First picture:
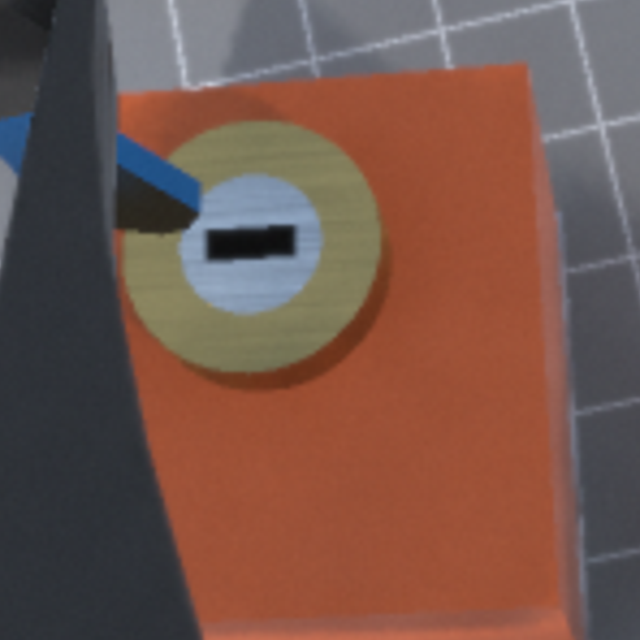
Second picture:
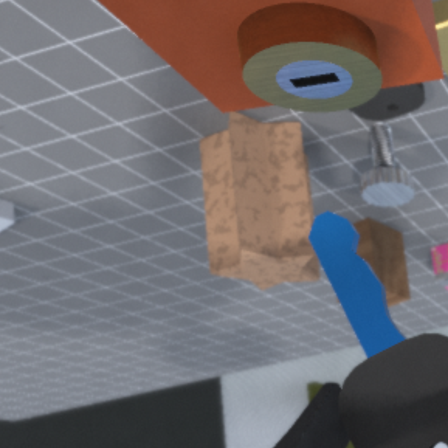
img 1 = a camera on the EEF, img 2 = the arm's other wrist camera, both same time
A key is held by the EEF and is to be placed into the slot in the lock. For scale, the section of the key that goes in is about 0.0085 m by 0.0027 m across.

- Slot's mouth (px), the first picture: [250, 243]
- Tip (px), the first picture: [175, 217]
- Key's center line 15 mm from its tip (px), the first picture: [77, 161]
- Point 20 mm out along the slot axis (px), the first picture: [207, 177]
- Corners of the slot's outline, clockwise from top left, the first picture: [206, 230], [295, 224], [295, 256], [205, 262]
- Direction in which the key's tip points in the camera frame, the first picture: [0.42, 0.38, 0.82]
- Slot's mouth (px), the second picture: [314, 80]
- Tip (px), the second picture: [324, 215]
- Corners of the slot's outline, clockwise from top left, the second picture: [288, 79], [334, 72], [340, 81], [295, 87]
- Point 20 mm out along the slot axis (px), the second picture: [329, 174]
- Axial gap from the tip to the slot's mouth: 31.1 mm
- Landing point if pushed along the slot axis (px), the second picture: [301, 60]
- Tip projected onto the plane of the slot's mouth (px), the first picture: [248, 314]
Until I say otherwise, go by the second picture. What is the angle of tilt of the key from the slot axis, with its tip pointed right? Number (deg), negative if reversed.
-16
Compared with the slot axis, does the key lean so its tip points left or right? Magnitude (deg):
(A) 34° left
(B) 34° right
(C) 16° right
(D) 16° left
D
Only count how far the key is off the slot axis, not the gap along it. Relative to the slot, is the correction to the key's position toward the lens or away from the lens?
Away from the lens
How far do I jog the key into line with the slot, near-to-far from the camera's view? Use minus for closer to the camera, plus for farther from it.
+7.1 mm
